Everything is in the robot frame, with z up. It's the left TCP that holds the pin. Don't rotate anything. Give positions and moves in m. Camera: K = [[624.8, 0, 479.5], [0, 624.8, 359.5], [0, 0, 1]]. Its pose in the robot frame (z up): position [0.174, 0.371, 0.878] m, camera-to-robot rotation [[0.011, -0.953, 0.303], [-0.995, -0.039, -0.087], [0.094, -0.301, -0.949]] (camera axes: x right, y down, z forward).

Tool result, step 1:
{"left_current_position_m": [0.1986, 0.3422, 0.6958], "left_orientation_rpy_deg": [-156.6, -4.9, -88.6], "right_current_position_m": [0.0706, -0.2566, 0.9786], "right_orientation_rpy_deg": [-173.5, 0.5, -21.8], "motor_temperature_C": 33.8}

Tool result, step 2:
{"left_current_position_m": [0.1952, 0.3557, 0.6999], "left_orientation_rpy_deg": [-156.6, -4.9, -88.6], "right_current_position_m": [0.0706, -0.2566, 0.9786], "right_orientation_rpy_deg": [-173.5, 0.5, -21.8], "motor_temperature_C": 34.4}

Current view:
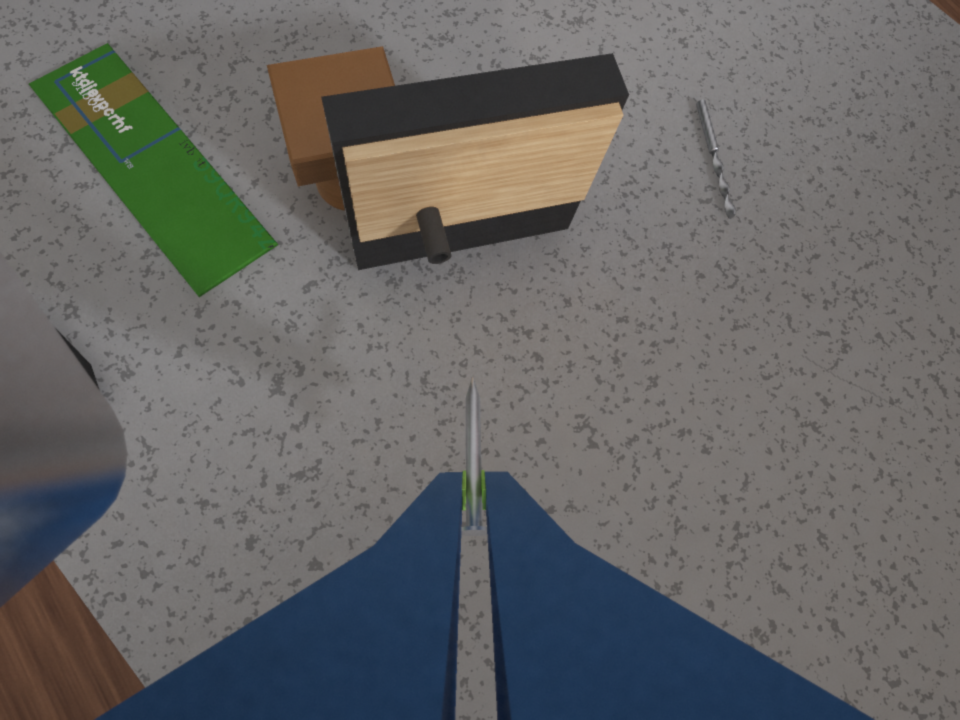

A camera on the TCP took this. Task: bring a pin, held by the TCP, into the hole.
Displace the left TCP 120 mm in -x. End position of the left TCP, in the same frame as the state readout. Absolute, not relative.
[0.0752, 0.3557, 0.6999]
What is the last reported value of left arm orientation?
[-156.6, -4.9, -88.6]
